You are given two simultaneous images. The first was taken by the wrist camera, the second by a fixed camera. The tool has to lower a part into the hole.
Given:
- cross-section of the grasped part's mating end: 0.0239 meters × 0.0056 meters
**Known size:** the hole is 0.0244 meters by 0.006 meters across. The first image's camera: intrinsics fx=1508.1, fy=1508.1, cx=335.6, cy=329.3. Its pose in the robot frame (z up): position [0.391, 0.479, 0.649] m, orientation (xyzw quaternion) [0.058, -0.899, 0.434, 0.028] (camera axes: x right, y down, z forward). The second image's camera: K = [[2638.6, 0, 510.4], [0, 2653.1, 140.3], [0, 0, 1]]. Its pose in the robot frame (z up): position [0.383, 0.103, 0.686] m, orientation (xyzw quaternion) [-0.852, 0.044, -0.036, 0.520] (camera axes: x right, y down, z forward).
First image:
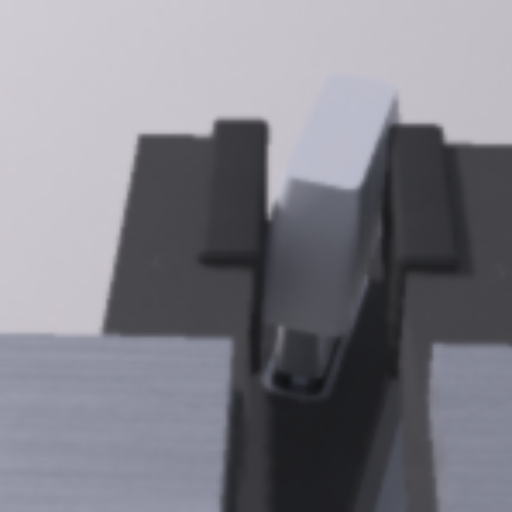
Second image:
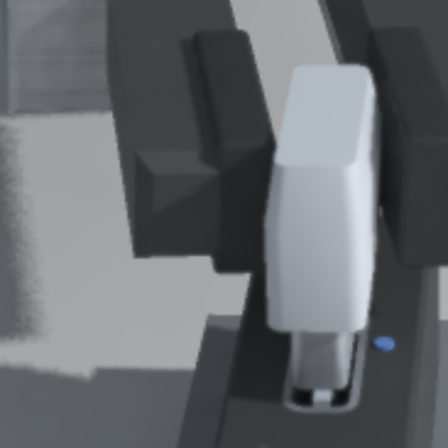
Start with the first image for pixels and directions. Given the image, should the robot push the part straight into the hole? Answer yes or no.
Yes. It's lined up and straight, so push it straight in.

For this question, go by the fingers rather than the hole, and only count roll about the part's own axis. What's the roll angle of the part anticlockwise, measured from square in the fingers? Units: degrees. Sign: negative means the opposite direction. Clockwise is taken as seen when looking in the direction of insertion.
-13
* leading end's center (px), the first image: (320, 313)
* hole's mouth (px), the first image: (318, 327)
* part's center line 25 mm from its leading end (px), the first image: (343, 129)
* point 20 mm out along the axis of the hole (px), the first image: (335, 184)
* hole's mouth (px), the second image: (329, 344)
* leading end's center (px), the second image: (328, 329)
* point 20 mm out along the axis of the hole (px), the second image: (326, 175)
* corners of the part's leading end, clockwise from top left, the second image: (311, 271), (363, 272), (346, 391), (291, 390)
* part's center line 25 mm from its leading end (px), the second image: (323, 115)
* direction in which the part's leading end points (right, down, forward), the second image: [-0.01, 0.89, 0.46]
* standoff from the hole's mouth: 2 mm
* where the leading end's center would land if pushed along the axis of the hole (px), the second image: (328, 345)
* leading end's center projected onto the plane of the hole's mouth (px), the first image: (318, 326)
